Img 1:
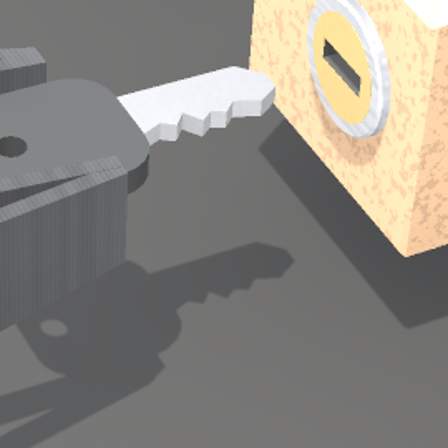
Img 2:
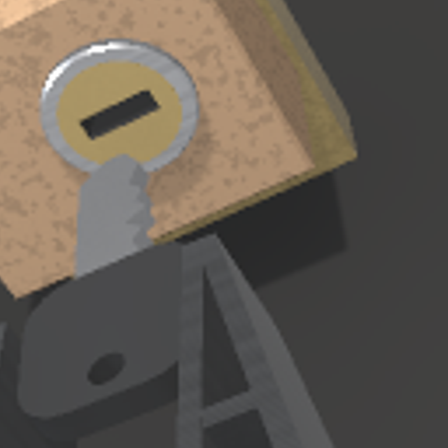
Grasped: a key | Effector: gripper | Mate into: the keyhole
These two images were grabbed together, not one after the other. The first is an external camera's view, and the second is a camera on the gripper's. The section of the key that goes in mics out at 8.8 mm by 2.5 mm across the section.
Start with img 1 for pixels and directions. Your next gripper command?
It's lined up and straight, so guide it straight in.
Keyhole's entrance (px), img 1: (341, 67)
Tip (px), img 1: (270, 88)
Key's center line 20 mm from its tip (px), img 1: (126, 127)
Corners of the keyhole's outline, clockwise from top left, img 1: (324, 37), (361, 78), (359, 98), (322, 57)
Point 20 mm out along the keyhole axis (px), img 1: (202, 105)
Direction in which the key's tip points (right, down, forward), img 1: [0.88, -0.29, 0.37]
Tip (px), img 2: (119, 165)
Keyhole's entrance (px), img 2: (119, 114)
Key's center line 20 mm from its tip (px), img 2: (117, 278)
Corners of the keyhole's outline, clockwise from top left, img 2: (77, 121), (147, 88), (160, 108), (91, 140)
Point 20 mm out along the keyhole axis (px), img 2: (118, 216)
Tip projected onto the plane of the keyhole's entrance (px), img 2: (119, 115)
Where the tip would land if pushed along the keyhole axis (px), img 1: (341, 68)
